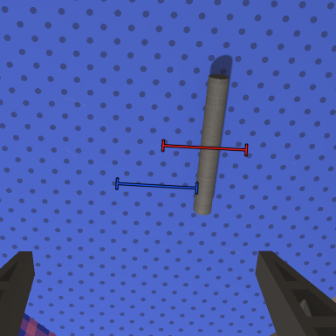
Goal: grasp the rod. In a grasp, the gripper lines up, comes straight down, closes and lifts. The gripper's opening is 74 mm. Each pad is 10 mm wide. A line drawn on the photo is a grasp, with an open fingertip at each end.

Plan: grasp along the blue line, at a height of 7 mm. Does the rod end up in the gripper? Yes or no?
No
